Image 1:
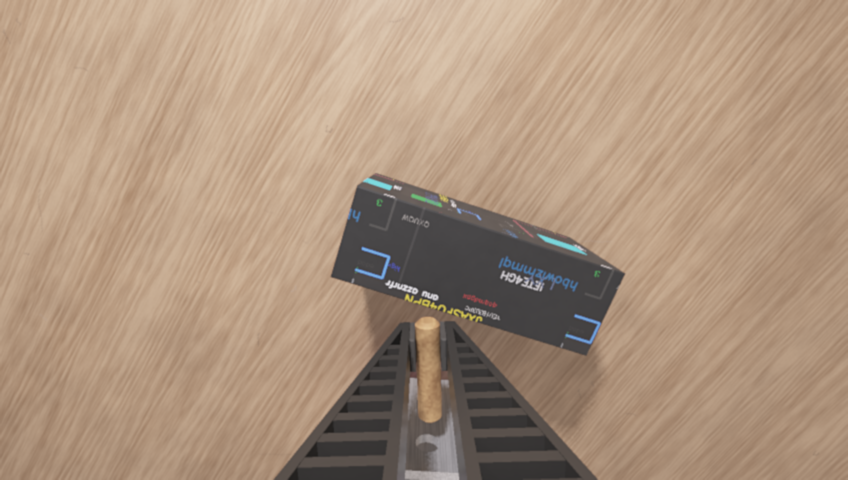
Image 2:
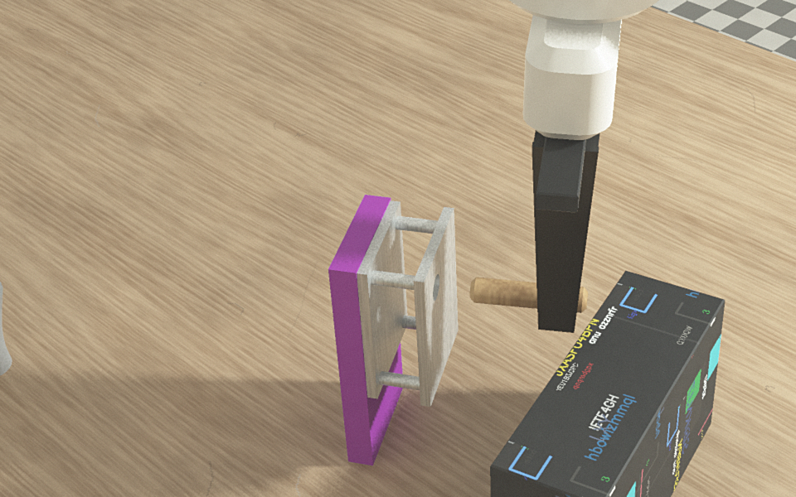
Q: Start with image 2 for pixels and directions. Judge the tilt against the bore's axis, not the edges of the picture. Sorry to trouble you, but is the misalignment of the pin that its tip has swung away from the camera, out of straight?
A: No
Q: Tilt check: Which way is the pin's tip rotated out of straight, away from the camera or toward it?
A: The tip is rotated 5° toward the camera.
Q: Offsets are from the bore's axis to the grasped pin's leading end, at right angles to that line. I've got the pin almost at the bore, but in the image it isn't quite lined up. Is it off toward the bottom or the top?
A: top
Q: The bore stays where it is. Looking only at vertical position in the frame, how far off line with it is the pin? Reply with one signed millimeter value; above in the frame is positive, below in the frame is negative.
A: +0.9 mm
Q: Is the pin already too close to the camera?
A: Yes
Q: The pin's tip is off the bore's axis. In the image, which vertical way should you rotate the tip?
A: Up
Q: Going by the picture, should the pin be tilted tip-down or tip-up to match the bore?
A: tip-up
